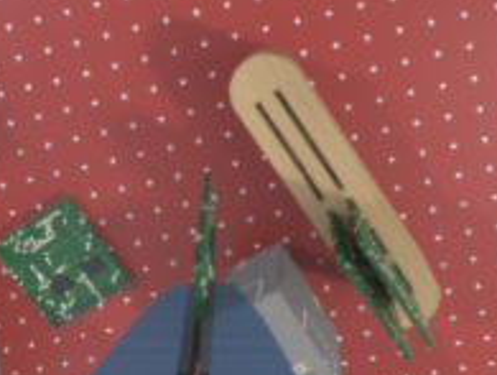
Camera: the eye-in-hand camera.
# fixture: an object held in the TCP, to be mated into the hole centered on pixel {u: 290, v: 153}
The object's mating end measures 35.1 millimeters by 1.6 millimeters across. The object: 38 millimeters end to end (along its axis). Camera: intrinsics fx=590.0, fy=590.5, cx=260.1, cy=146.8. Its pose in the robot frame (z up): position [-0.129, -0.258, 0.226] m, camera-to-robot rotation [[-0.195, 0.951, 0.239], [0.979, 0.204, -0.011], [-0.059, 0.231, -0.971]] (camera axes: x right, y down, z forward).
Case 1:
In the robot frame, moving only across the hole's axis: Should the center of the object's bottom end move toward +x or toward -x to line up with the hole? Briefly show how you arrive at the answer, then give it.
Move to the right ≈ 16.0 mm, along [0.02, 1.00, 0.00]
Move away from the viewer ≈ -16.8 mm, along [1.00, -0.02, 0.00]
x: 16.0 × 0.02 + -16.8 × 1.0 = -16.5 mm
So: -x
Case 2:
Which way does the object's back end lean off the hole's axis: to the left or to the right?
Right
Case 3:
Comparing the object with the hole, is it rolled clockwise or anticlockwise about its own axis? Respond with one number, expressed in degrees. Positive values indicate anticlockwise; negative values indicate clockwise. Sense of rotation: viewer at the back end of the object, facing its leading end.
-35
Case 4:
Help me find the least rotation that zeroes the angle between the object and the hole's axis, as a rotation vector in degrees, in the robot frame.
[7, -9, 0]
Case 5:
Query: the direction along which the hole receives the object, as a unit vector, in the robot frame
[0.00, 0.00, -1.00]
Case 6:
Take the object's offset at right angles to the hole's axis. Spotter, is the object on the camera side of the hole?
No
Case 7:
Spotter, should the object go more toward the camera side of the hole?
Yes
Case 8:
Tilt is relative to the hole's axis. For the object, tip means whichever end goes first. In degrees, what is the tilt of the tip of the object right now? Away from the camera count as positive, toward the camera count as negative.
-9°
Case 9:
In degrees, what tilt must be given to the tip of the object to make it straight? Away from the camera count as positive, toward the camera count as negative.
+9°
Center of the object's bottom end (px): (210, 233)
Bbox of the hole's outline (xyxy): [253, 101, 326, 203]
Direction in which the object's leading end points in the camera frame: [-0.03, -0.40, 0.92]
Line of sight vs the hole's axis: 14 deg
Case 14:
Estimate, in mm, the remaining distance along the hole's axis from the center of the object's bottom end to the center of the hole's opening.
Hard to tell from nearly end-on: probably 17 to 35 mm. A look from the side would help.
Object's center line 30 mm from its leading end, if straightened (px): (189, 290)
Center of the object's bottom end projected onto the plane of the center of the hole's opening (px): (225, 193)
